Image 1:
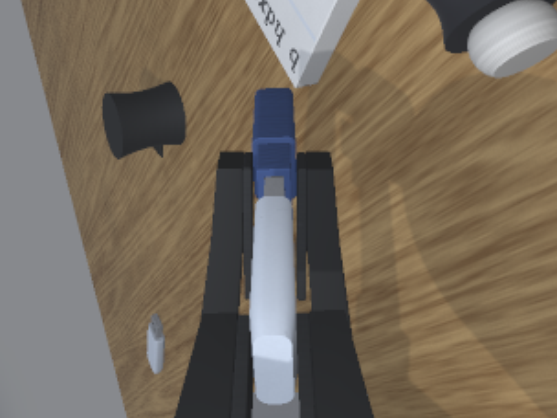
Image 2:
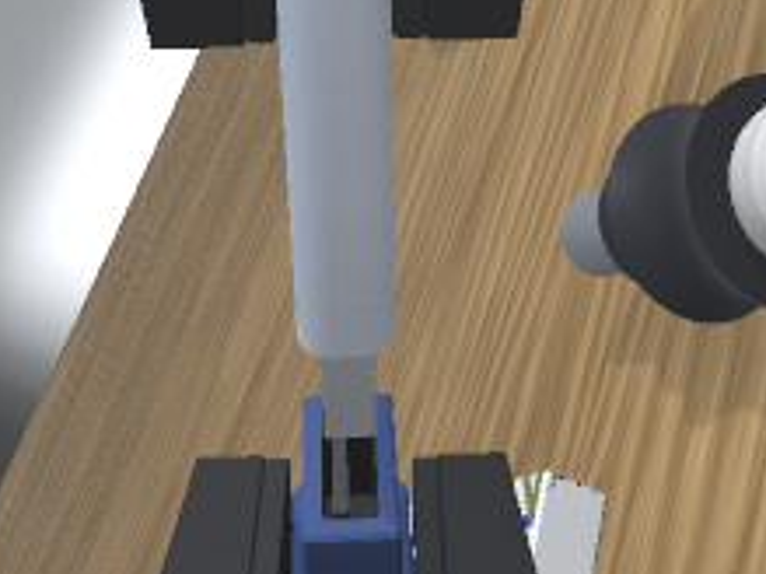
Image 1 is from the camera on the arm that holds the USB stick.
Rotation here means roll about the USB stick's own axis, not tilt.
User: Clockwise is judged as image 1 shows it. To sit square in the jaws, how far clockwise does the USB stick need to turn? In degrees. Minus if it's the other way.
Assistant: 0

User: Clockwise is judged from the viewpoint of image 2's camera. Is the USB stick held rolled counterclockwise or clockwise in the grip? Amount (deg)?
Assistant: 0°
